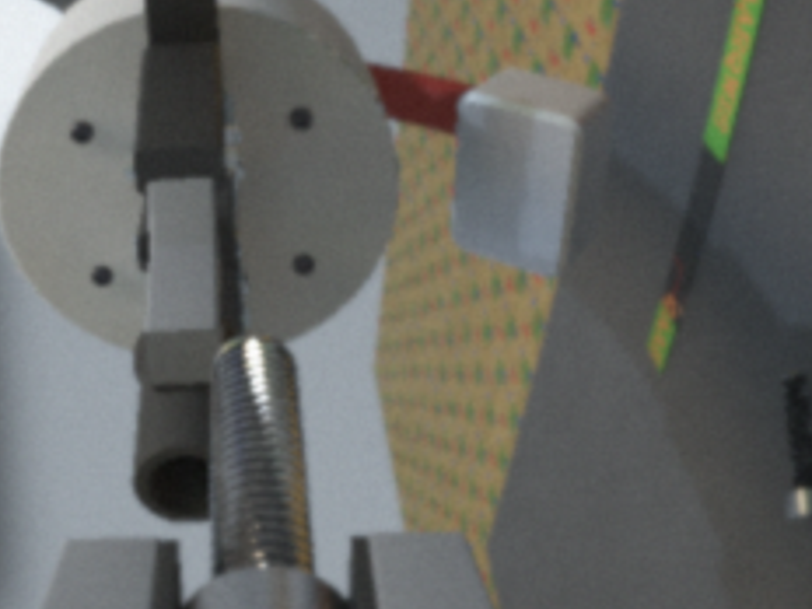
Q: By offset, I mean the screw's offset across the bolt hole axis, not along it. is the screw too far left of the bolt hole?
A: no
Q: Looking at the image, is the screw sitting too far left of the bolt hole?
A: No
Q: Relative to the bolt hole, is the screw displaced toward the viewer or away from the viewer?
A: Toward the viewer
